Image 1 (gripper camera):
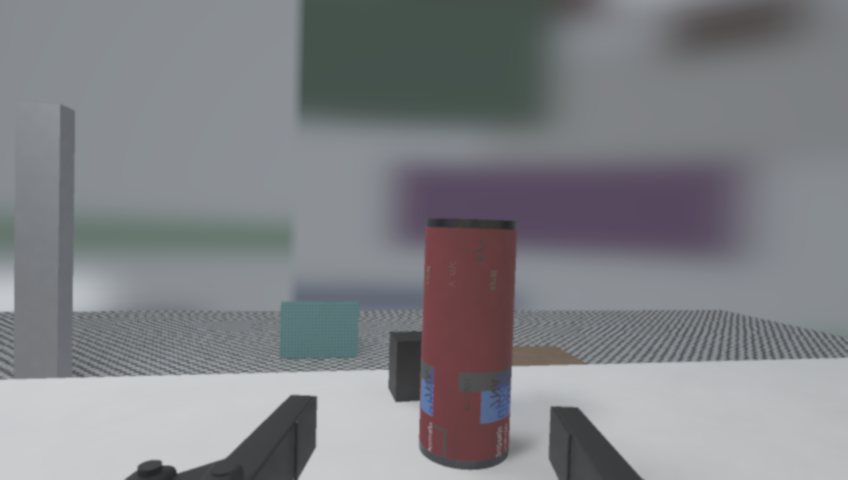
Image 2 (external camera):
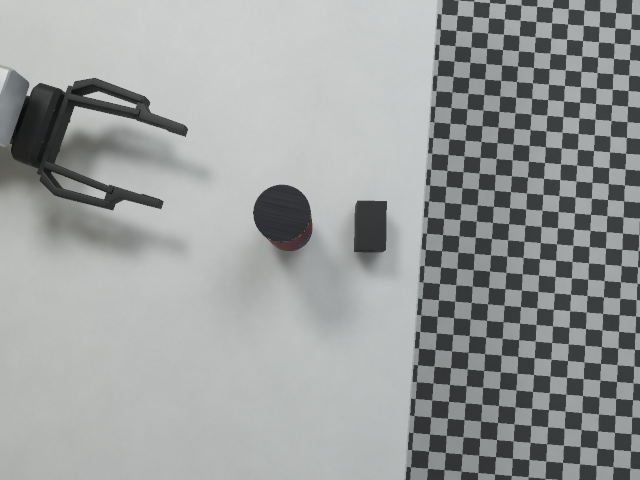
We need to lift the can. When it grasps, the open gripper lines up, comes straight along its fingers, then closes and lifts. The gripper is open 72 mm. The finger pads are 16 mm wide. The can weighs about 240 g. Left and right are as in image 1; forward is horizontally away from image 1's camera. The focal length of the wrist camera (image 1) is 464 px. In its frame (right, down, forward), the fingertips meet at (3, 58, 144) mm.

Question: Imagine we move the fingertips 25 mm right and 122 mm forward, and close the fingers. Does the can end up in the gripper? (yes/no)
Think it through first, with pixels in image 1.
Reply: Open fingertips: (408, 334) and (534, 339)
Their height above the table: 67 mm
Way in: clear.
The fingers overlap it by 20 mm from their tips.
Width at the pads: 50 mm
Once gripped, the pads press on it about 20° from head-on.
Weight: about 240 g
Center of mass: (467, 334)
The pads can hold that.
Answer: yes
